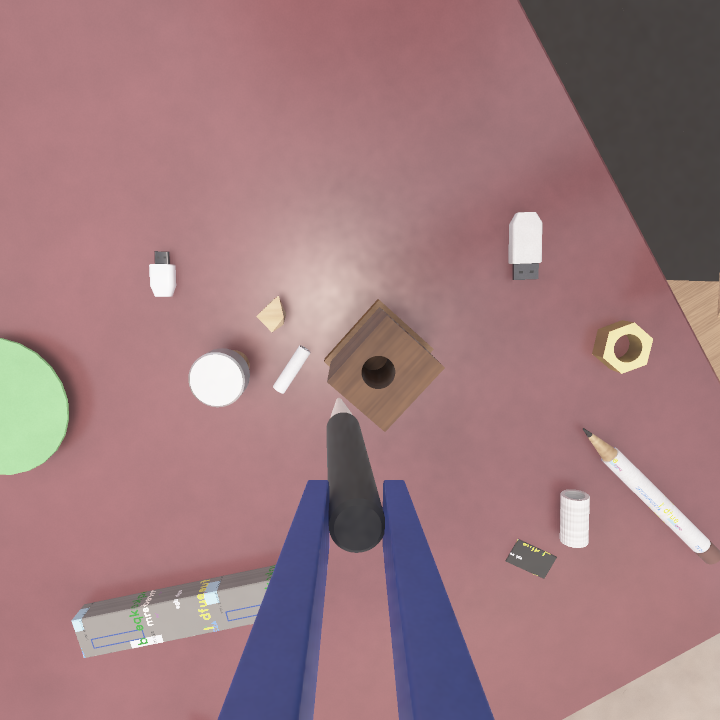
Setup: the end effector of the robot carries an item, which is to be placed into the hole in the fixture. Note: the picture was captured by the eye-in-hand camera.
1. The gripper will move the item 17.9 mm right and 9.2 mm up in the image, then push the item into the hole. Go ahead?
Not yet. Swing the item's tail end 3 deg left and 2 deg down in the image, pivoting on its leading end. Then make that move, and push it straight in.
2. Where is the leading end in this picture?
(338, 400)
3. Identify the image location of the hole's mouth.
(378, 372)
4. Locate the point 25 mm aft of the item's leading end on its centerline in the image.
(340, 413)
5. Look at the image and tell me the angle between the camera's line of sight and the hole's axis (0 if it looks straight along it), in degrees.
12
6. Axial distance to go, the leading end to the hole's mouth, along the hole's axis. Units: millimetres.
Hard to tell when looking along the axis: roughly 7 to 32 mm. A side view would help.
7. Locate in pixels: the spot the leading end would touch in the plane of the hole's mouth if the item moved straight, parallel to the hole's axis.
(339, 392)
